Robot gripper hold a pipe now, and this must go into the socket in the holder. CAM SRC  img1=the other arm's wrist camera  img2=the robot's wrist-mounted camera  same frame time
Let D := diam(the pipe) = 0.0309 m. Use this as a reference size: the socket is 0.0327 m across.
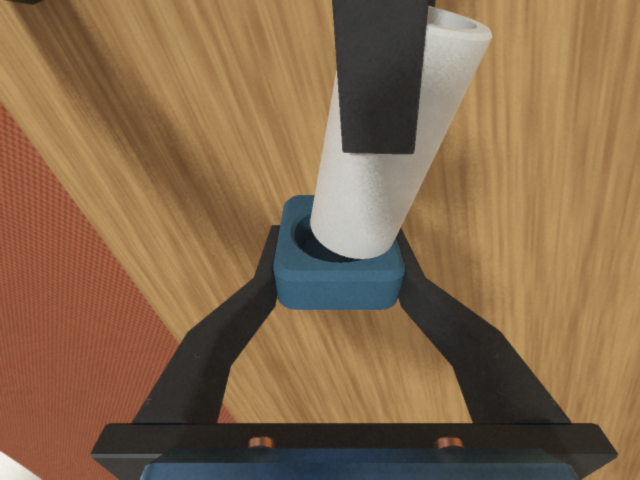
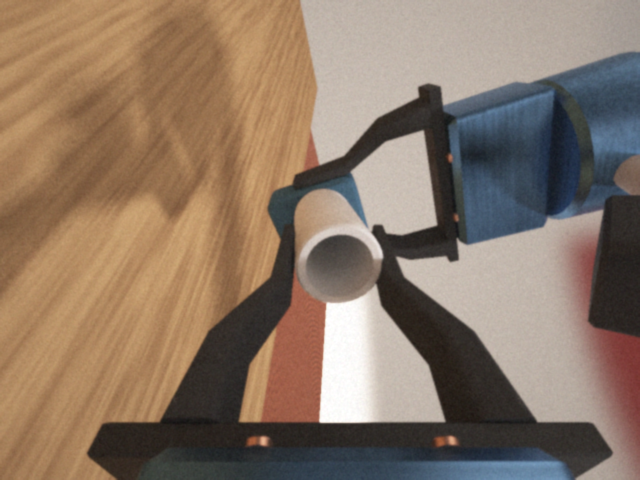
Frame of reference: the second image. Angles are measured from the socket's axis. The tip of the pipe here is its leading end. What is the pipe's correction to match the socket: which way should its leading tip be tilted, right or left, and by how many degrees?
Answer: Right, 4 degrees
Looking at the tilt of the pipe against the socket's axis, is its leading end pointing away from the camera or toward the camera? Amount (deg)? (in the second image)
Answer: away, 10°
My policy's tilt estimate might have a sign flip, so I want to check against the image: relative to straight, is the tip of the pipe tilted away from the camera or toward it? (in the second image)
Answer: The tip is tilted away from the camera.
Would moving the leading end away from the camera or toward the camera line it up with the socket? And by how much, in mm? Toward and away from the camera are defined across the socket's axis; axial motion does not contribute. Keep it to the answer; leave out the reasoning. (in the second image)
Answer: away, 5 mm
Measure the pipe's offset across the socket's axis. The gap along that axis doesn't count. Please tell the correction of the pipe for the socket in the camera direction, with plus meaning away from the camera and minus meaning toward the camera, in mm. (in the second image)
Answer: +5 mm
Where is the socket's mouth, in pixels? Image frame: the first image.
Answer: [337, 229]
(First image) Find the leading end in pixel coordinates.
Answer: [352, 225]
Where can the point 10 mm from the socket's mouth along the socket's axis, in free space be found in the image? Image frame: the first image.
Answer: [339, 207]
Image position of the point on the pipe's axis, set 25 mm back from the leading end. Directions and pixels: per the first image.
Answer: [371, 166]
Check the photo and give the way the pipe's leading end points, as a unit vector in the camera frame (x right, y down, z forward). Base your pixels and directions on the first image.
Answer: [-0.15, 0.68, 0.71]
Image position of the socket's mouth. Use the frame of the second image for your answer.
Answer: [323, 223]
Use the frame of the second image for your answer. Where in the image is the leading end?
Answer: [323, 217]
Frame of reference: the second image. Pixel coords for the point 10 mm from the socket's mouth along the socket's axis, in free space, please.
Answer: [323, 232]
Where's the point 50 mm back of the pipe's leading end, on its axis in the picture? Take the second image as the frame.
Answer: [335, 252]
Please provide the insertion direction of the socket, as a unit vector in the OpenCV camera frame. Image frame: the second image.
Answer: [-0.02, -0.51, 0.86]
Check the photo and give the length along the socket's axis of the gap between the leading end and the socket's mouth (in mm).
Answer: 3 mm
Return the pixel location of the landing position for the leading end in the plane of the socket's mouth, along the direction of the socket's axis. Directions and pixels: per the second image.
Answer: [323, 214]
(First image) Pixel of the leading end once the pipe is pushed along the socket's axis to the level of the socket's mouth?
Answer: [352, 232]
